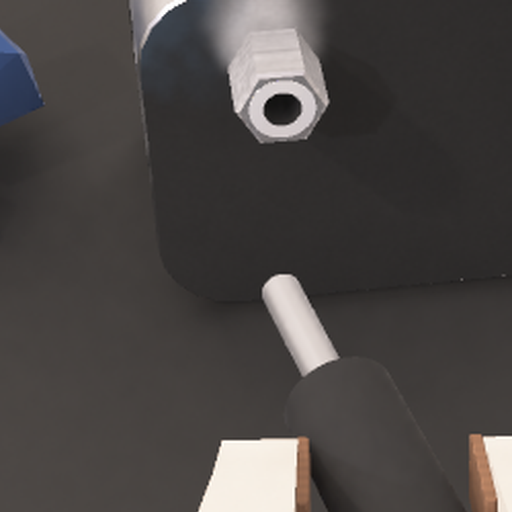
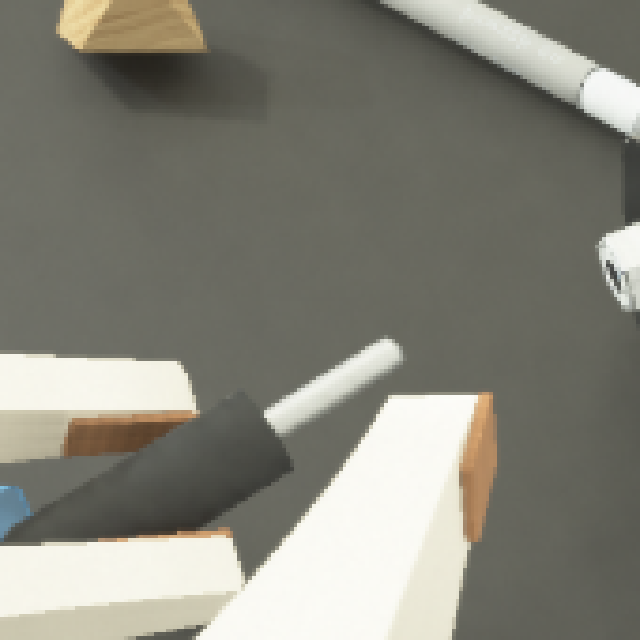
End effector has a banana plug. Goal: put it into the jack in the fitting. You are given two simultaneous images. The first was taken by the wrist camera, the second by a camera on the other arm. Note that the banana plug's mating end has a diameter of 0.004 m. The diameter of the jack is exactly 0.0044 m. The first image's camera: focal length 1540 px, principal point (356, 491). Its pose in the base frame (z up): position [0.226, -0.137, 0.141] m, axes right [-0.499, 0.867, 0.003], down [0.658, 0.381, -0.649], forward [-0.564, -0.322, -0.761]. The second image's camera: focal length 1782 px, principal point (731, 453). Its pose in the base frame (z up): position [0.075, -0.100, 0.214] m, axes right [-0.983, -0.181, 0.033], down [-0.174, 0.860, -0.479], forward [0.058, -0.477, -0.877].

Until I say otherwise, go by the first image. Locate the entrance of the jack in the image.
(282, 109)

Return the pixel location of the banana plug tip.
(278, 286)

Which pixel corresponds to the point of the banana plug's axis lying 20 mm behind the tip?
(345, 415)

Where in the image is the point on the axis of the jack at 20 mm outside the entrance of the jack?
(304, 223)

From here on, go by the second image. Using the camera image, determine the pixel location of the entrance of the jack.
(614, 276)

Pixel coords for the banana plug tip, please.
(397, 349)

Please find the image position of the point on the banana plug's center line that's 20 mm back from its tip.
(250, 440)

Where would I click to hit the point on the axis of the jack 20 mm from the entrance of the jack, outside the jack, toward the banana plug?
(460, 340)

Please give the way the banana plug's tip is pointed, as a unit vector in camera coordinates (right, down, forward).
[0.77, -0.53, 0.36]

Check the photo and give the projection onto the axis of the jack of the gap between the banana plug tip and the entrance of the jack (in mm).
27

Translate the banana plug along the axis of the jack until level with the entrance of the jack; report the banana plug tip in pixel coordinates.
(602, 265)

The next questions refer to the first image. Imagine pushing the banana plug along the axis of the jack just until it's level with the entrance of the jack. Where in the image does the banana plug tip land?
(251, 129)

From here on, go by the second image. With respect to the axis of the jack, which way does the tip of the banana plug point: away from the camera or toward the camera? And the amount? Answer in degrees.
8° away

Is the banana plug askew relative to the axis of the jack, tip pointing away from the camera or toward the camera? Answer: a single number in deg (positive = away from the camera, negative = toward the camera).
8

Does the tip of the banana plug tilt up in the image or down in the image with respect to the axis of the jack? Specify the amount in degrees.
9° up

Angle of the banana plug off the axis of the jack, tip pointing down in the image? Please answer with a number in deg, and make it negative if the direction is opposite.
-9

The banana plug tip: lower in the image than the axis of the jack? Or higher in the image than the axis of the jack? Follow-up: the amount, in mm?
2 mm higher

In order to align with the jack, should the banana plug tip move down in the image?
yes

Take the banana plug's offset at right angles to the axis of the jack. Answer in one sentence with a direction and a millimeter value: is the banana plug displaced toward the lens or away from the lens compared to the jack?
It is displaced 4 mm away from the lens.

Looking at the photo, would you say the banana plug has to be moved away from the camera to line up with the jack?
No
